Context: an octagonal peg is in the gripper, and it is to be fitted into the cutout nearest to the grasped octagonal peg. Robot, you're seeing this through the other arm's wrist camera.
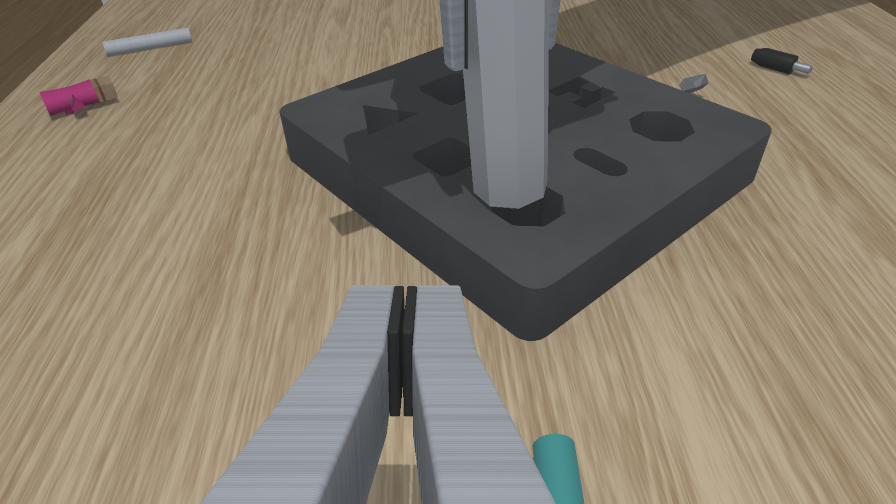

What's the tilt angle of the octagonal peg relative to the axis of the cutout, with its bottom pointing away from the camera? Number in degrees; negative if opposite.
1
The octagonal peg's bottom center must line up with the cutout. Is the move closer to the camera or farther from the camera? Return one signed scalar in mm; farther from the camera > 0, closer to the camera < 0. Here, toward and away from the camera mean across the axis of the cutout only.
-7.2
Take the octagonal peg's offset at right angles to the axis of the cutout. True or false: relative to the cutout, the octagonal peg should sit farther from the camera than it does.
False
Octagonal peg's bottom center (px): [510, 188]
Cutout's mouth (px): [527, 203]
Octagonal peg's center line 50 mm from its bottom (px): [506, 79]
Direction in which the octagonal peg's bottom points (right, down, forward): [0.10, 0.75, 0.65]
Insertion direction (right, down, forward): [0.02, 0.76, 0.65]
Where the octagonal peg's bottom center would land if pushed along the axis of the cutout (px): [510, 192]
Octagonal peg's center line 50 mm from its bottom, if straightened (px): [516, 78]
